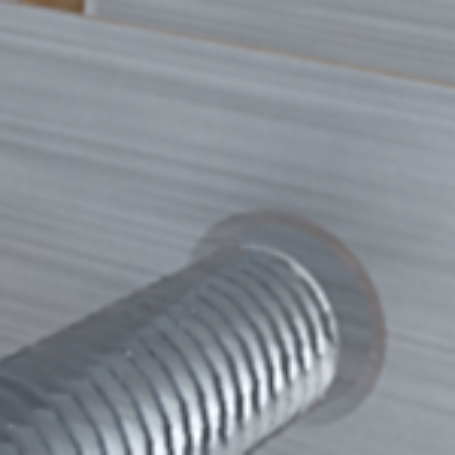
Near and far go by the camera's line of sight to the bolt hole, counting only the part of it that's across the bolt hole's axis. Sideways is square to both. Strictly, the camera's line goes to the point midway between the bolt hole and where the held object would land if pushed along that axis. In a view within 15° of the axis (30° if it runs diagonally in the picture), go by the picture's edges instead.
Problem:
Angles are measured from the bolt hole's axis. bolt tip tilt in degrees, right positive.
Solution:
8.7

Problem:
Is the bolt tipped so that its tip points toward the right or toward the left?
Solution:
Its tip points toward the right.

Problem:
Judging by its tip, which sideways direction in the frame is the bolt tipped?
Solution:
Right
